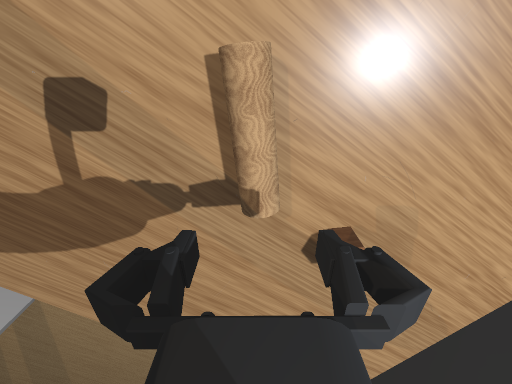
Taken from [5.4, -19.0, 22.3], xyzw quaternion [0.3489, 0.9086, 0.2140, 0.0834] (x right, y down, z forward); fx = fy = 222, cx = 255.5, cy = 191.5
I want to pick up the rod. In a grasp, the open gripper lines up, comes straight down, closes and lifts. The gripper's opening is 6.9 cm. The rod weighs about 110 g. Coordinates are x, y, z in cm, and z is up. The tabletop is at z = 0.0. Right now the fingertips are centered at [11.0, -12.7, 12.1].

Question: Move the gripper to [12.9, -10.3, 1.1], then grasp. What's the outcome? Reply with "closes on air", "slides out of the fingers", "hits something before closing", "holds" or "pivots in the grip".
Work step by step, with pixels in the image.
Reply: Open fingertips: [227, 199] and [290, 198]
Their height above the table: 1.1 cm
Way in: clear.
The fingers overlap it by 3.0 cm from their tips.
Width at the pads: 4.1 cm
Once gripped, the pads press on it head-on.
Weight: about 110 g
Center of mass: [253, 139], 6.8 cm horizontally from the middle of where it's gripped
The pads can hold that.
Answer: holds
